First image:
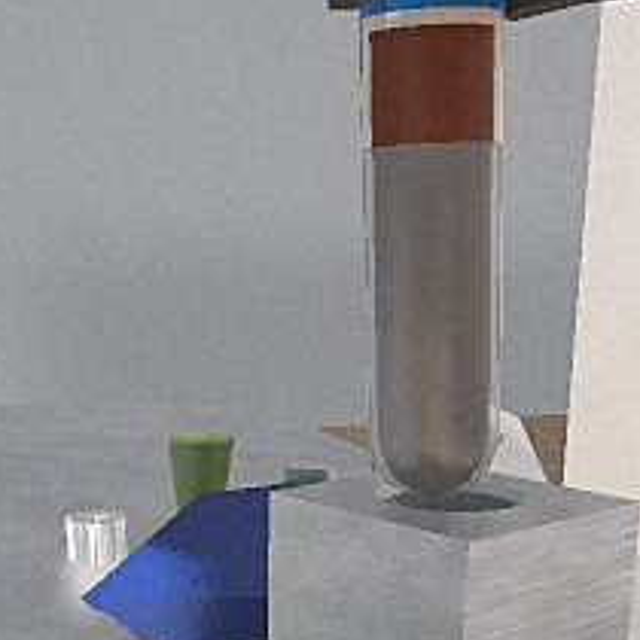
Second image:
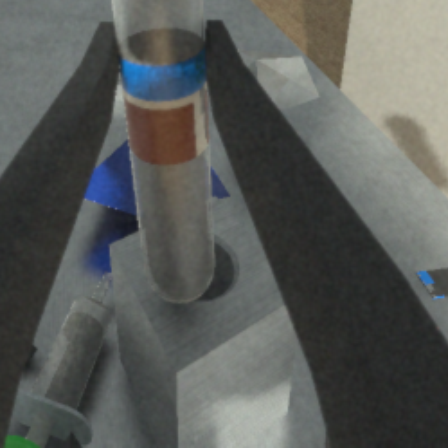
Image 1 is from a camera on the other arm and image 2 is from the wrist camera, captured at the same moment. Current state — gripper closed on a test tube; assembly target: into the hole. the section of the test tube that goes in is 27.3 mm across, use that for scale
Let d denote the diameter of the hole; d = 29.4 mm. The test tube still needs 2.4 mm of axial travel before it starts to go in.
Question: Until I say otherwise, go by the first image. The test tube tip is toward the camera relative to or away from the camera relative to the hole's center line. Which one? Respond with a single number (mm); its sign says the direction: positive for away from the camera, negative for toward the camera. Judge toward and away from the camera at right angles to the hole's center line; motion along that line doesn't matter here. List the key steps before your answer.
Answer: The first image: bottom at (433, 496), hole at (450, 494)
The second image: bottom at (181, 286), hole at (199, 263)
Let g be the gap along the axis, d the offset away from the first image's camera, and s the offset to the right in the first image
s ≈ -3.5 mm
In the first image it looks -0.5 mm out along the axis: 0.98 g + 0.21 d = -0.5
In the second image it looks -8.1 mm out along the axis: 0.63 g + 0.75 d - 0.2 s = -8.1
Solving: g = 2.4 mm, d = -13.8 mm
So: -13.8
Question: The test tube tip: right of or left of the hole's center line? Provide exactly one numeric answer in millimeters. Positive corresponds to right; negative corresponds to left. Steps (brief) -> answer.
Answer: Bottom at (433, 496), hole at (450, 494)
Gap along the axis ≈ 2.4 mm
Pushed straight in, it lands at (433, 507)
Its miss has a component of 16.4 px left
Scale that way ≈ 4.65 px/mm
Offset = 16.4 / 4.65 = 3.5 mm
So: -3.5
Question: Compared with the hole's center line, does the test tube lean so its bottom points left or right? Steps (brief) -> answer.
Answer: Bottom at (433, 496)
50 mm back along its center line: (432, 250)
If it were straight, that would be at (446, 250)
The difference has a component of 13.7 px left
At about 5.04 px/mm, that's 13.7 / 5.04 = 2.7 mm
Its upper end leans asin(2.7 / 50) = 3° that way, so its bottom points right
So: right
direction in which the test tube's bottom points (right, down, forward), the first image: [0.04, 0.95, 0.30]
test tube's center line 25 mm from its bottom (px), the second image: (177, 237)
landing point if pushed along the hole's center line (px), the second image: (181, 290)
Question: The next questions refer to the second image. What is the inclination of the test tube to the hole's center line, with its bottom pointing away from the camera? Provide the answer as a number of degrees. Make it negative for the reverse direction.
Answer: -1
